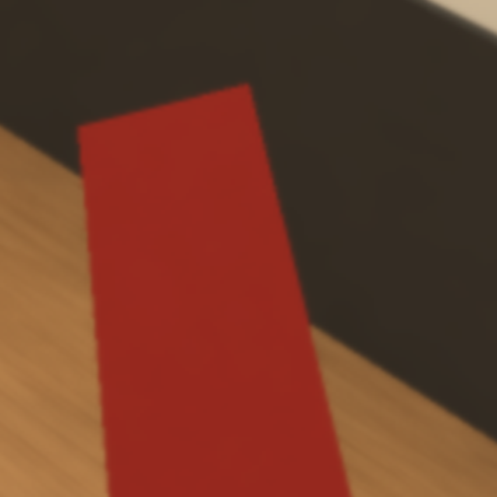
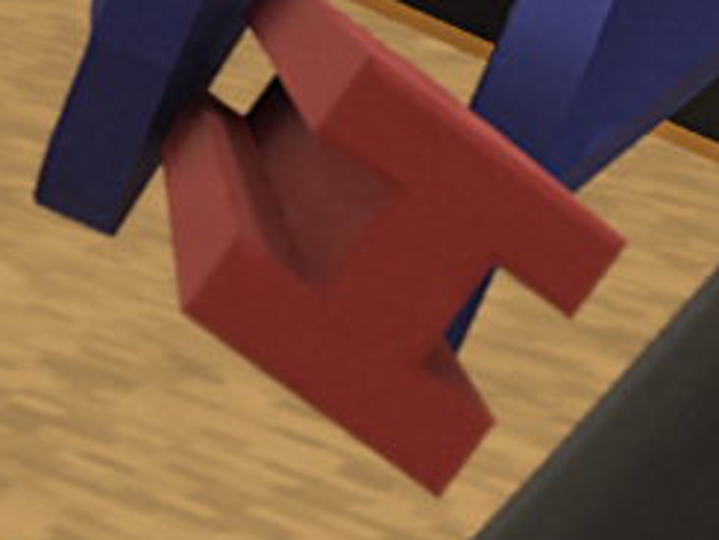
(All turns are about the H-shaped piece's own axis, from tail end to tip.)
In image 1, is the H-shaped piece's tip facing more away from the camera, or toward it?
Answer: Away
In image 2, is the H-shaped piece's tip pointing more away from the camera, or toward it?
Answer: Toward
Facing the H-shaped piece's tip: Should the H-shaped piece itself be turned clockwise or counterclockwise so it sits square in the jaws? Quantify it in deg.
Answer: Counterclockwise, 13°
